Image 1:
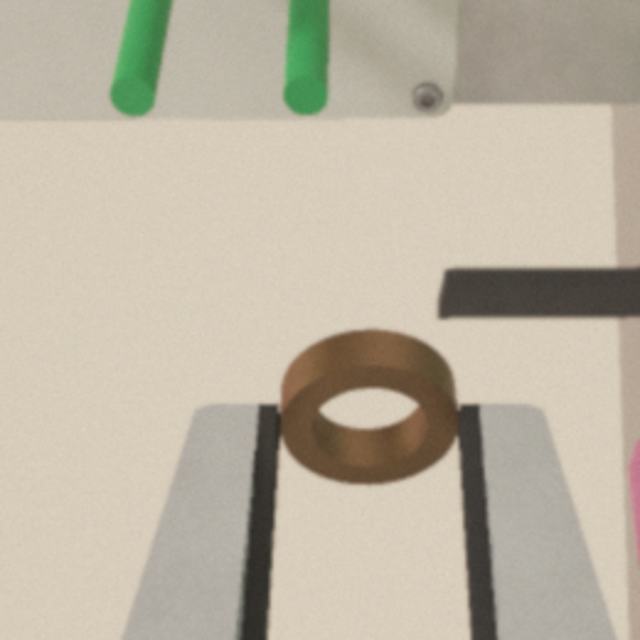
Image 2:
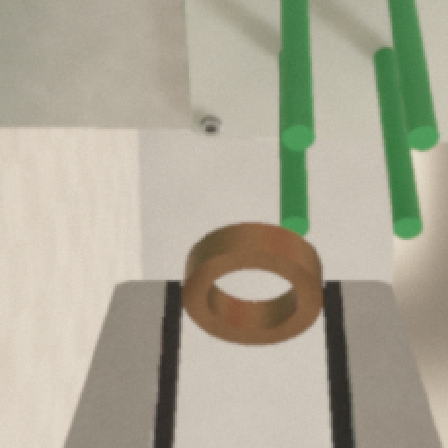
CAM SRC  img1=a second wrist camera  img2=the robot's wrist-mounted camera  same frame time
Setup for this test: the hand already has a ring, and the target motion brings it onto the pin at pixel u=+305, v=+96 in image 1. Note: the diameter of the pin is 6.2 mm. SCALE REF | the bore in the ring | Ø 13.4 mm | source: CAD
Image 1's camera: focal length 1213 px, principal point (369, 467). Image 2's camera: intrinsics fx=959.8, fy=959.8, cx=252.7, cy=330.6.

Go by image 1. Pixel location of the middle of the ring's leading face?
(368, 390)
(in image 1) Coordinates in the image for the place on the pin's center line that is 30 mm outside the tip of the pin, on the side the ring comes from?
(299, 240)
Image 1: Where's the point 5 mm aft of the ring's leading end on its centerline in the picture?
(369, 421)
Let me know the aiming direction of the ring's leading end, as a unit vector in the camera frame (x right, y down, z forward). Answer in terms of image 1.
[-0.04, -0.77, 0.64]
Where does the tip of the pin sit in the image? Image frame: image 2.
(298, 138)
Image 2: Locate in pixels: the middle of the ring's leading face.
(254, 270)
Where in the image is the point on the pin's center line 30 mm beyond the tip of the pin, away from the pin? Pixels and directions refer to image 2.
(302, 251)
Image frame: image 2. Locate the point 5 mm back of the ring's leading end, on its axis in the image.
(252, 295)
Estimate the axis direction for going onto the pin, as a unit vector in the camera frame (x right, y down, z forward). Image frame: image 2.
[0.01, -0.77, 0.64]
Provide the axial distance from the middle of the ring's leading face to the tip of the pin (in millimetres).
44.7 mm
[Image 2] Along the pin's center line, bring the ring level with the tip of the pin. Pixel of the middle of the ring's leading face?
(256, 90)
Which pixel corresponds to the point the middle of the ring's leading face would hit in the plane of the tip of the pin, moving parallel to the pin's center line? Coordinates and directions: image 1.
(365, 162)
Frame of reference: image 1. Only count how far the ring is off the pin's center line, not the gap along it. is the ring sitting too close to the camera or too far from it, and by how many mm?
too far from the camera, 10.5 mm
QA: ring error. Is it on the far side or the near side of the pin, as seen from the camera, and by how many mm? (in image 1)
Far side, 10.5 mm
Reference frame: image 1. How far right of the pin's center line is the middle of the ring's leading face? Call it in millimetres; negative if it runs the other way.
8.3
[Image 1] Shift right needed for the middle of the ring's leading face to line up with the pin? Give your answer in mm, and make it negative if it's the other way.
-8.3
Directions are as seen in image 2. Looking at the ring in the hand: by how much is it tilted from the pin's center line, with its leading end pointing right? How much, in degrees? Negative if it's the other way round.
1
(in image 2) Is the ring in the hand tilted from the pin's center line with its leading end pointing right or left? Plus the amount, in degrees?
Right, 1°
